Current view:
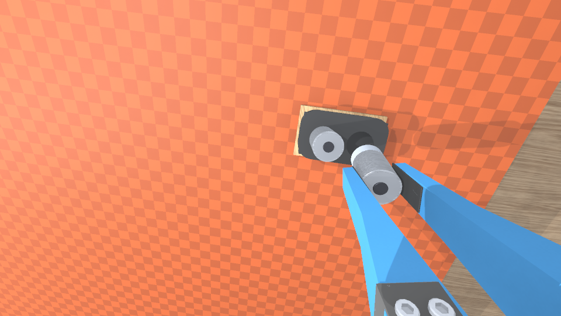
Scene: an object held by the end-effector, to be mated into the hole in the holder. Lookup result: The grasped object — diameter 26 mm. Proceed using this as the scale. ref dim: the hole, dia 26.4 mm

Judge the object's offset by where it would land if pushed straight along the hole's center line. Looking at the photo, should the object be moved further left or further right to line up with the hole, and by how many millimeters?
Further right, 2 mm
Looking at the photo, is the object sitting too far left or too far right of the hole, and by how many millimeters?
Too far left, 2 mm
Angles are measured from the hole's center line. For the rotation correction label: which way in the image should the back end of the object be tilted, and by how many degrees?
Right, 8°
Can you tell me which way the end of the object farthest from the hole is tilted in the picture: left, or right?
Left
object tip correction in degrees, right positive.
-8
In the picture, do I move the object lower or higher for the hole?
Move it higher in the picture.
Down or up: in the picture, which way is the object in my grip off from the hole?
down
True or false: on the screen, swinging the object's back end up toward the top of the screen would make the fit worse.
False
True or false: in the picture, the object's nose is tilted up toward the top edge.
True
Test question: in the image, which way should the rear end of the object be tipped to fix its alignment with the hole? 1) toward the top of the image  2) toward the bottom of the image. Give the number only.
1
